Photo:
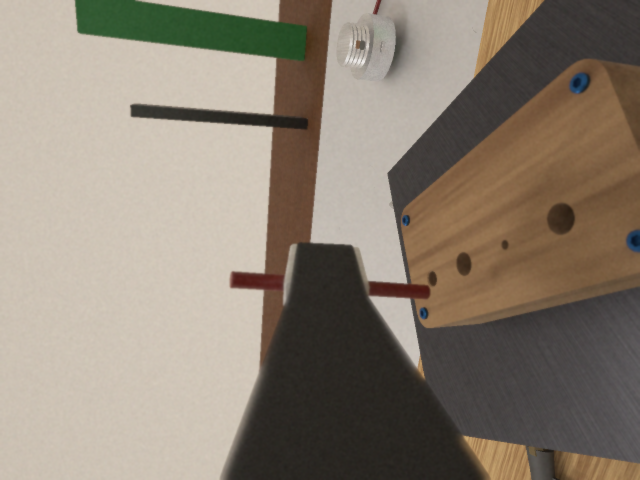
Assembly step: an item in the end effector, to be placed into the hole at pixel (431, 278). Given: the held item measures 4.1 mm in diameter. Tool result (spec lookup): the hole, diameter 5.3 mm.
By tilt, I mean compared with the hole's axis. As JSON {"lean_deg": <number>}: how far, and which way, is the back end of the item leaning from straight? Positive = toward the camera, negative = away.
{"lean_deg": 3}
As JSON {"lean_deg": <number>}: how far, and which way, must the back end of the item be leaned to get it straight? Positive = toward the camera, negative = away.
{"lean_deg": -3}
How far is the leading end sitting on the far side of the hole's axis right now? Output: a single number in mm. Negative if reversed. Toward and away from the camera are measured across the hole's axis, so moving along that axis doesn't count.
-24
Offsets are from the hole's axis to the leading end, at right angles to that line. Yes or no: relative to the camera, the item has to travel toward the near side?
No
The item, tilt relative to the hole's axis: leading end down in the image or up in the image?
down
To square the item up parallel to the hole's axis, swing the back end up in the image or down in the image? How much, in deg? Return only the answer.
down, 6 degrees
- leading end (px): [426, 292]
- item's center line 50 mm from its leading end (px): [251, 280]
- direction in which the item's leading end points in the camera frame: [0.94, 0.10, 0.33]
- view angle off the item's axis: 56 degrees
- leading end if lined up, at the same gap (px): [387, 280]
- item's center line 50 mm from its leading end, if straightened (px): [249, 302]
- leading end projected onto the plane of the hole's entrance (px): [478, 289]
